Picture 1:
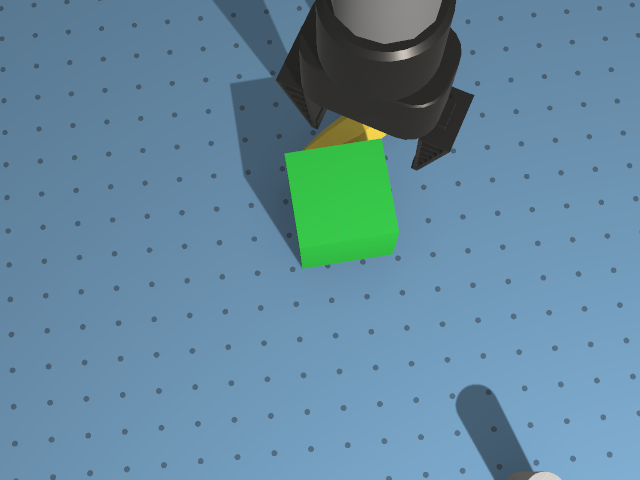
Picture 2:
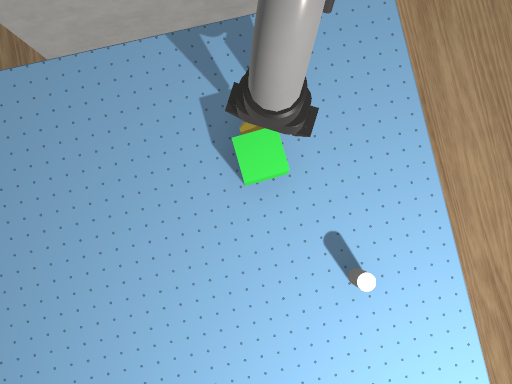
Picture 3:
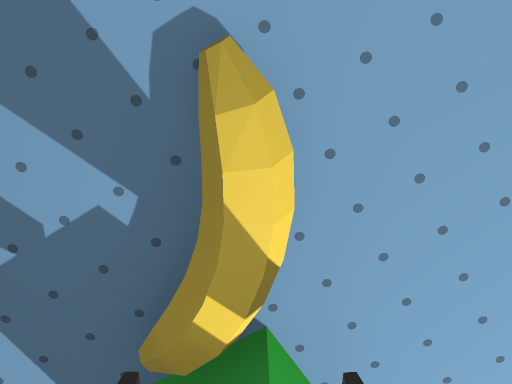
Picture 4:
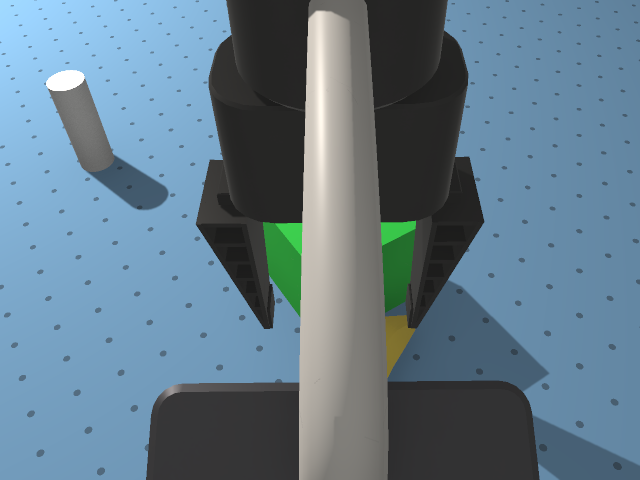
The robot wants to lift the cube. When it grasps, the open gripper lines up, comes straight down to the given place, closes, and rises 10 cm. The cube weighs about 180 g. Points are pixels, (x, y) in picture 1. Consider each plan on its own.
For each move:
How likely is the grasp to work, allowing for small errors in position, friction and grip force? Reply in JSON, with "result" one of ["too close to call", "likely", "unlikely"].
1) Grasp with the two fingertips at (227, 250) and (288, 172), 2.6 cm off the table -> {"result": "unlikely"}
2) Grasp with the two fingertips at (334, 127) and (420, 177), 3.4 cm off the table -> {"result": "unlikely"}
